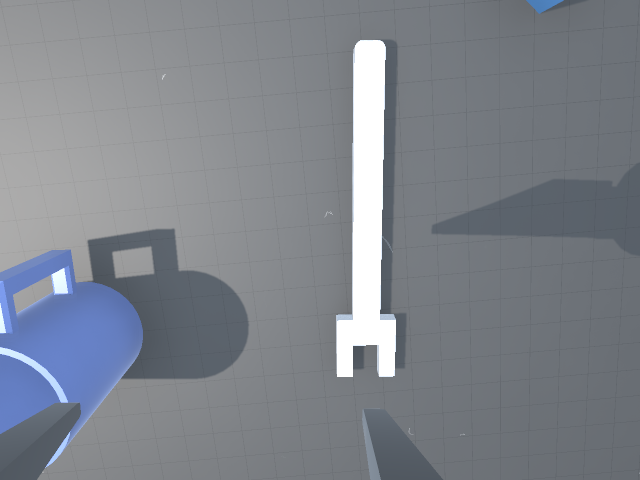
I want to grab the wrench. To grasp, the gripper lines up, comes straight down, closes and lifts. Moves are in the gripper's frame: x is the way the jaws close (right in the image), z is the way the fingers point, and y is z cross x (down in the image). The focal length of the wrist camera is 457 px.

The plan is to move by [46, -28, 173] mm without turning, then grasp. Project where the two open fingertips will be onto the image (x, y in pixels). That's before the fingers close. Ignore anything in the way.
[276, 221] and [405, 225]

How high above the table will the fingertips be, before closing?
4 mm

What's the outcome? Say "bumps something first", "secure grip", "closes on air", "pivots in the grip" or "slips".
secure grip

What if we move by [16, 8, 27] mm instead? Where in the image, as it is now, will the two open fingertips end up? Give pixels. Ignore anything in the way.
[161, 387] and [395, 392]

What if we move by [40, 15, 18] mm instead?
[223, 420] and [465, 424]

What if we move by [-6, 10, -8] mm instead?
[47, 454] and [342, 459]

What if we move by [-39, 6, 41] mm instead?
[33, 359] and [252, 364]
